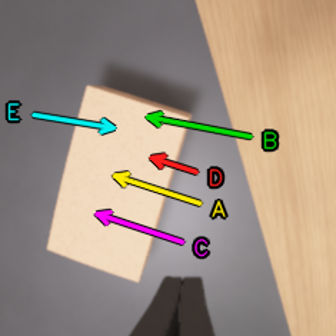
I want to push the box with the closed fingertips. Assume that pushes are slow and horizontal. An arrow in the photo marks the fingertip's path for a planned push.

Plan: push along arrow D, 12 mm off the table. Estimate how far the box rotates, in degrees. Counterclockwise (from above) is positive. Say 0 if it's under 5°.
18
